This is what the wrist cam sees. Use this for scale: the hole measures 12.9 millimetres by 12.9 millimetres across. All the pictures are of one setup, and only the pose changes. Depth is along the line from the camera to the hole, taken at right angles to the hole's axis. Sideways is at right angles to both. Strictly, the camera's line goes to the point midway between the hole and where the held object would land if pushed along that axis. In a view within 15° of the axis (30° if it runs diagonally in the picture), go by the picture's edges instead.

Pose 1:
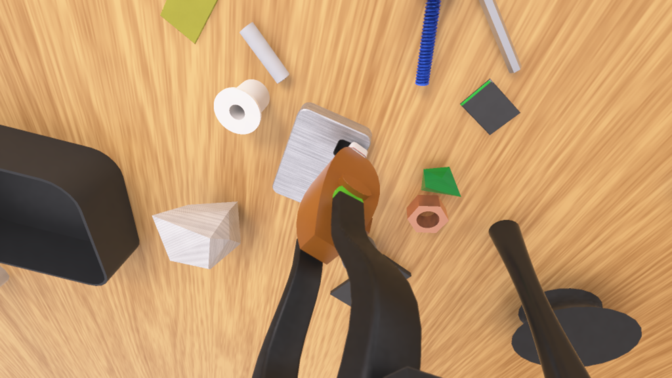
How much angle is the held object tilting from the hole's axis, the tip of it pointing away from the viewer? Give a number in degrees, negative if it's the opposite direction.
-5.4
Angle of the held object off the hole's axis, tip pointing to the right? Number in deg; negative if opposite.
5.4
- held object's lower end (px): [356, 152]

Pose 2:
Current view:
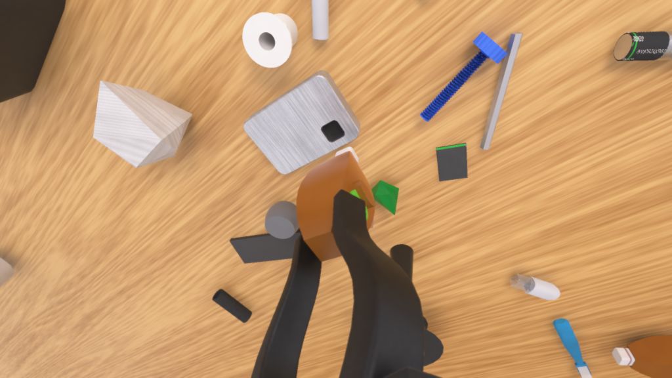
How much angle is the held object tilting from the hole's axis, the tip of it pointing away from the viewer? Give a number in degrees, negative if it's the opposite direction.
-0.1
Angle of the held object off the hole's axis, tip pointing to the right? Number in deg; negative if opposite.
0.3
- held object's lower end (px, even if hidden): [347, 156]

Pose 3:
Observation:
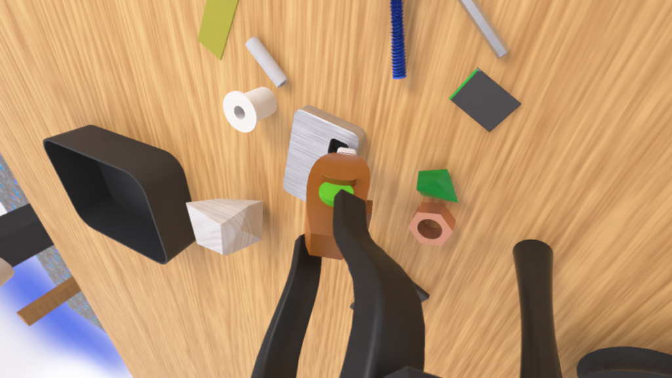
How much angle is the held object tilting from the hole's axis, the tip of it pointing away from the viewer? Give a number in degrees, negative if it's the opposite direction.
9.2
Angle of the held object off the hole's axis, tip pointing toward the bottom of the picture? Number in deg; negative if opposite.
-15.9
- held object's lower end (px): [346, 156]

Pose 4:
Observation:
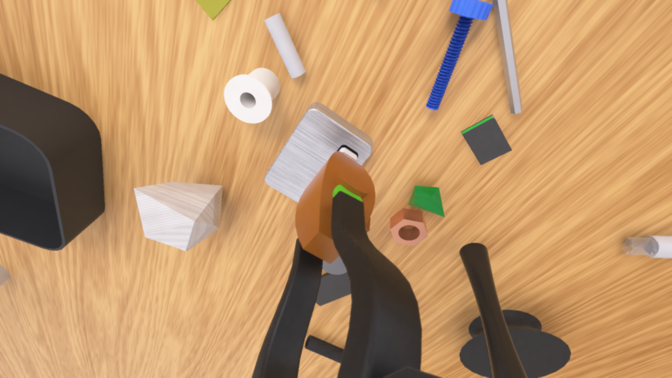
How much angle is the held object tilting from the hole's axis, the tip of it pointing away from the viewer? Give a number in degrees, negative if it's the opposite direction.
0.0
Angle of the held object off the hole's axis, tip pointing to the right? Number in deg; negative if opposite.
0.0
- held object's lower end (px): [345, 157]

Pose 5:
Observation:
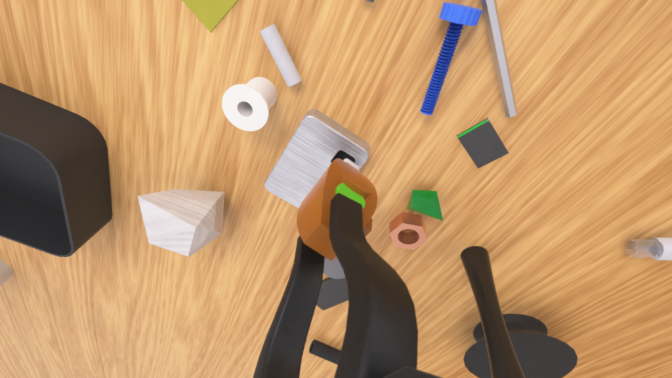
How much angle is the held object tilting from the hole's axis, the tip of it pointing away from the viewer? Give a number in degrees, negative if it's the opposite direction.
7.8
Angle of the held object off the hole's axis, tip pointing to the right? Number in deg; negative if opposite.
1.6
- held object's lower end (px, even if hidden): [348, 168]
